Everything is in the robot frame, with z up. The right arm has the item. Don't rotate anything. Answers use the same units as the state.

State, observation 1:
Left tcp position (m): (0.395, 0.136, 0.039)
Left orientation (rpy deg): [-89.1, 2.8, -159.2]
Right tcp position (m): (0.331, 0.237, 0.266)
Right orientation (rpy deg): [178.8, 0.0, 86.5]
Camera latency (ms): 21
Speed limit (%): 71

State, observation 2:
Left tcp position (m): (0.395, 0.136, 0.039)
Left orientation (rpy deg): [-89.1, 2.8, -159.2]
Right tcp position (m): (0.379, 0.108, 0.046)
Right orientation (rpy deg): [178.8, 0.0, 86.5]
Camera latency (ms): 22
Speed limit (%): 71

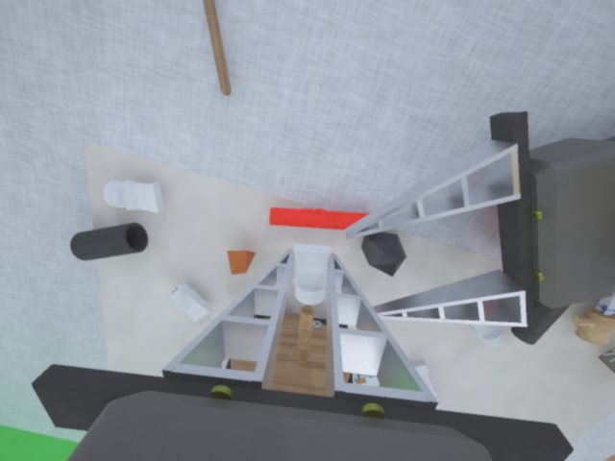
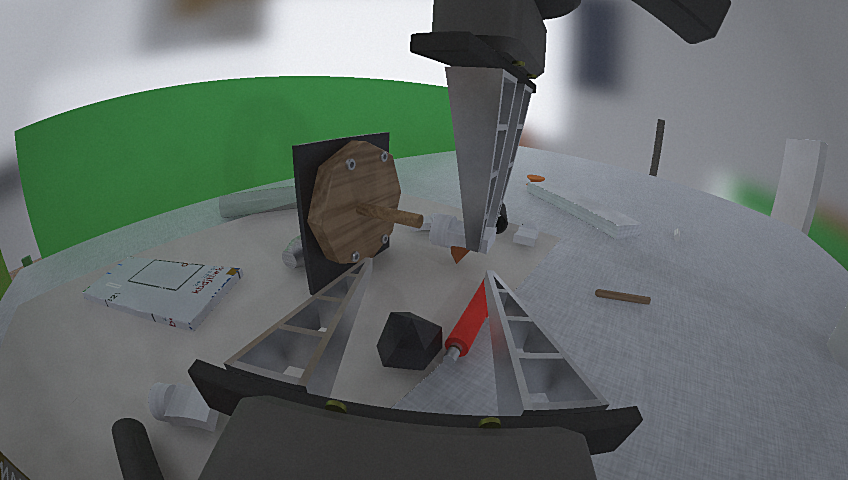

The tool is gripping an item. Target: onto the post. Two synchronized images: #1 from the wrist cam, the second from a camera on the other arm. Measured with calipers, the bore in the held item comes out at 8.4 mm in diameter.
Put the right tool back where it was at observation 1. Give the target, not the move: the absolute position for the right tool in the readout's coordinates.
(0.331, 0.237, 0.266)
